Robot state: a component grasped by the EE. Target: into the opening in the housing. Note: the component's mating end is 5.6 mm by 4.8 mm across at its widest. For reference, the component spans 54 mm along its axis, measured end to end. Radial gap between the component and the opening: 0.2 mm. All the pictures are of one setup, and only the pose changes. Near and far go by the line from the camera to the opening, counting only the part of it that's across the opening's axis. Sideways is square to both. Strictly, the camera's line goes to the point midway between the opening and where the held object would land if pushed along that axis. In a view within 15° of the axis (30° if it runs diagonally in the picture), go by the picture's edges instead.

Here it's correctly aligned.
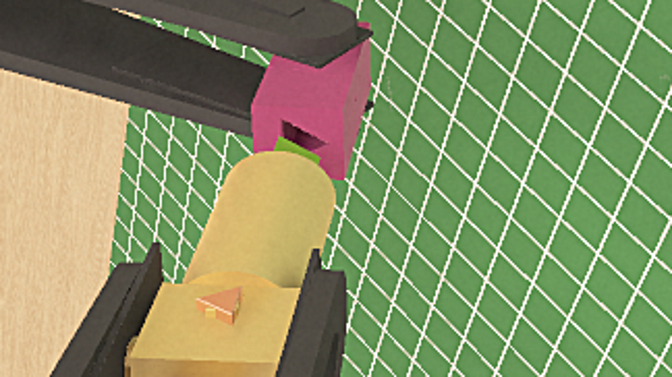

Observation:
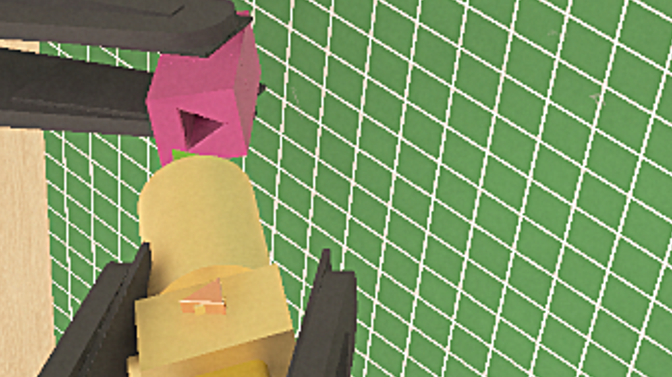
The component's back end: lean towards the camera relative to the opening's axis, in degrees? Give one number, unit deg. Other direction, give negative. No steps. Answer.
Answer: +4
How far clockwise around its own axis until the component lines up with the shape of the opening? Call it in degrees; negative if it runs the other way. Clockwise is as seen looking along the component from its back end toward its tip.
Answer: +1
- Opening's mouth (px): (197, 128)
